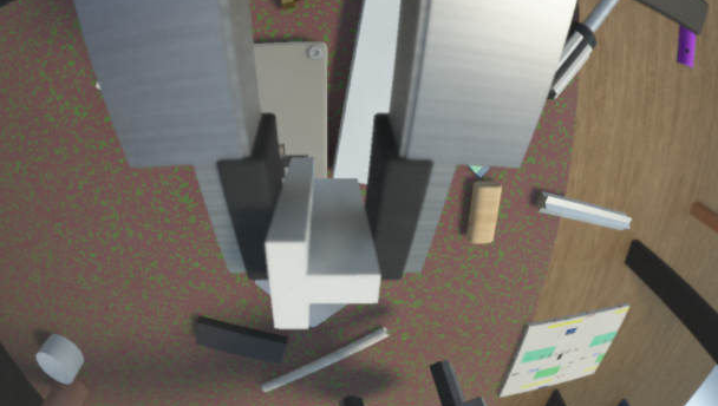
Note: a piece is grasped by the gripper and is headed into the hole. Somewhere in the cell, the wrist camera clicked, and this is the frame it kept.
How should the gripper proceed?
Move the piece 18.5 mm left and 17.2 mm down in the image. Then guide it straight in.
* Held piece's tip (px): (324, 188)
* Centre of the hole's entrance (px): (288, 161)
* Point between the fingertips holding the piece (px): (324, 253)
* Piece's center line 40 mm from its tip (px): (324, 278)
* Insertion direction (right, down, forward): [0.01, -0.46, 0.89]
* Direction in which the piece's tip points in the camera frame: [0.00, -0.46, 0.89]
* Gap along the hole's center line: 80.6 mm
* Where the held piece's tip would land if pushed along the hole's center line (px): (325, 127)
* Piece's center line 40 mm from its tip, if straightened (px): (323, 278)
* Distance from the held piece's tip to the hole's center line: 25.3 mm
